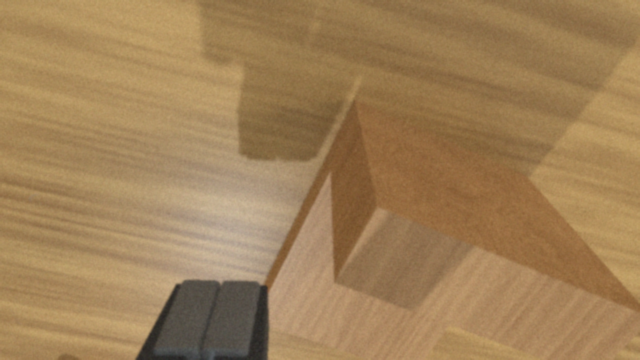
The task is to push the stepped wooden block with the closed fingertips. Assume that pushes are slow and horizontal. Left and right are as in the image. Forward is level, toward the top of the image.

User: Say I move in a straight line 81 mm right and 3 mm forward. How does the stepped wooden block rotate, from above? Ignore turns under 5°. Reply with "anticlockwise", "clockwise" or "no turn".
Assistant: anticlockwise

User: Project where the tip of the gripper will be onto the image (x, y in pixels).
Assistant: (572, 297)
